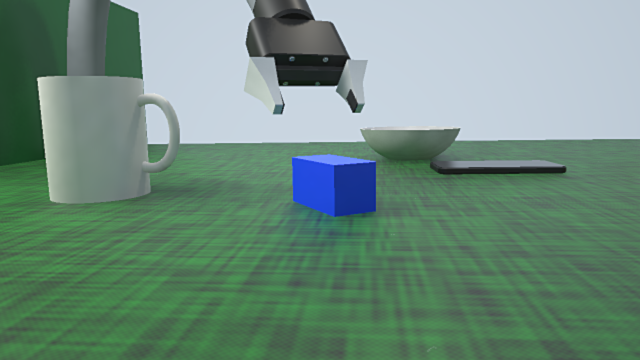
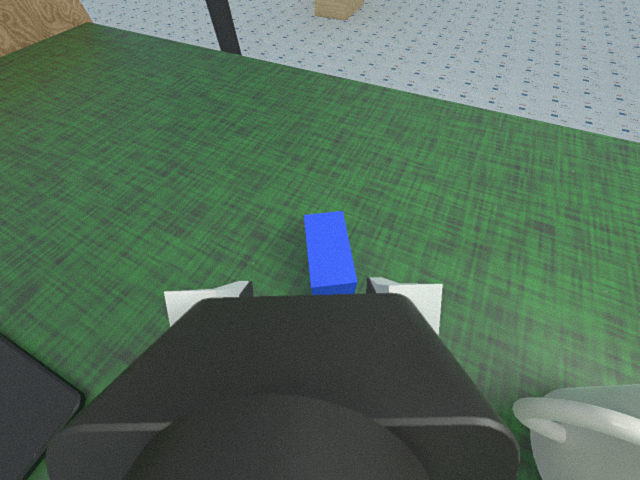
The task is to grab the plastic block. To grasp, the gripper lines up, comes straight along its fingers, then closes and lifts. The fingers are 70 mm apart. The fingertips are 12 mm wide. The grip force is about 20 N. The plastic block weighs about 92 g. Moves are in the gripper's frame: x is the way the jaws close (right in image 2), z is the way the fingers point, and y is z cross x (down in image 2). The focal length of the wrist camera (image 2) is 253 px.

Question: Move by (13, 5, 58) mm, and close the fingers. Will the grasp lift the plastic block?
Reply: Yes.
